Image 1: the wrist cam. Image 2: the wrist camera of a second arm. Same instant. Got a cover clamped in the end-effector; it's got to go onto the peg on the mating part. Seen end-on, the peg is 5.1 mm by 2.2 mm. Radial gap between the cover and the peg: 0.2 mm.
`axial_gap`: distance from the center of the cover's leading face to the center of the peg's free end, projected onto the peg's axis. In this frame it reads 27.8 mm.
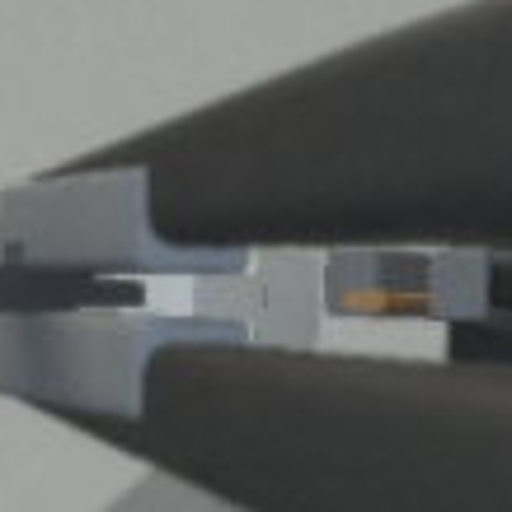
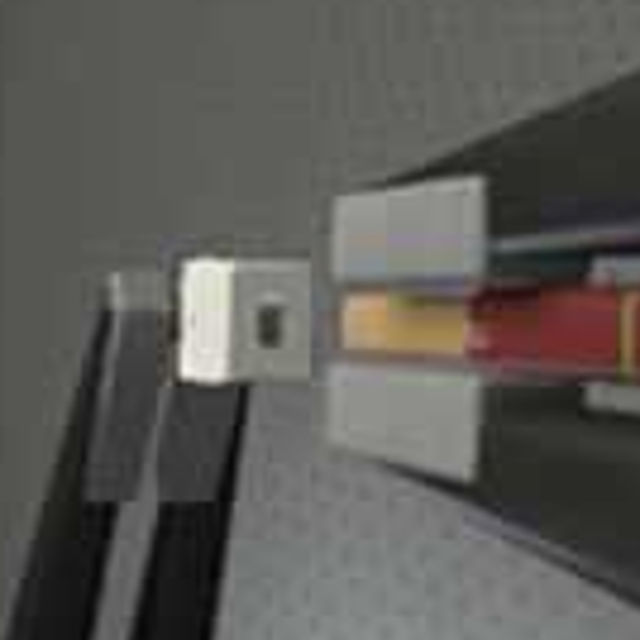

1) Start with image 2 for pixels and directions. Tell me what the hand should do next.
It's lined up and straight, so slide it straight on.

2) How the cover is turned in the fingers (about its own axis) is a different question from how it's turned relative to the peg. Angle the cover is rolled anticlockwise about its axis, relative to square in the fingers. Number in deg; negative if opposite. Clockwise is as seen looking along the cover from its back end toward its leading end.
0
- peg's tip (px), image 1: (364, 300)
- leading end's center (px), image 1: (264, 298)
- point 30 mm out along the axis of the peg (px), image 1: (254, 297)
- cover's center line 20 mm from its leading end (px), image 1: (173, 295)
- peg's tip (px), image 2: (354, 324)
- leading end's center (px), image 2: (270, 322)
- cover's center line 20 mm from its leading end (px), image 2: (222, 320)
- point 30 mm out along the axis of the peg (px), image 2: (264, 321)
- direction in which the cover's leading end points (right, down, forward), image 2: [0.33, 0.00, -0.94]
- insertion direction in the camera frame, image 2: [0.33, -0.01, -0.94]
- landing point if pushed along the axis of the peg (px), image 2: (355, 325)
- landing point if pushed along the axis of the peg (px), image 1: (365, 301)
